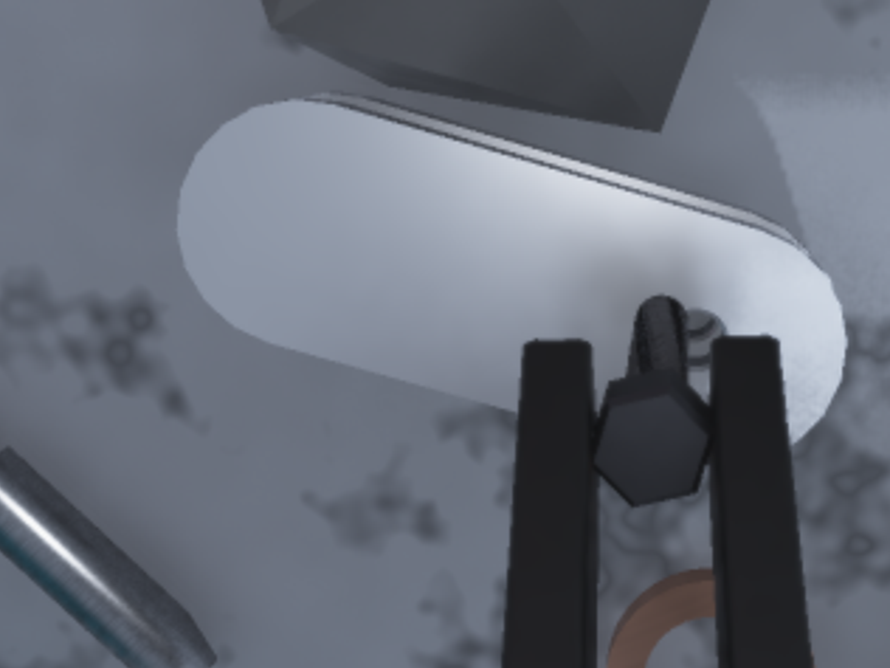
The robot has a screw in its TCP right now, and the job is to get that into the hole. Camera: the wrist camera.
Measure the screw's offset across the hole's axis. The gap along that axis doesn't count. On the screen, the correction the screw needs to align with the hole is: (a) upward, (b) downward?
(b) downward

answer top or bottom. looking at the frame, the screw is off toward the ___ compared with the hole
top

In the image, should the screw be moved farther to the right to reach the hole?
Yes

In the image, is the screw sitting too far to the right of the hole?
No

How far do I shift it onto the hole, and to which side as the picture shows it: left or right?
3.9 mm to the right

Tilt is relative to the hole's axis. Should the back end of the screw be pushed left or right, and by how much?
Right, 2°
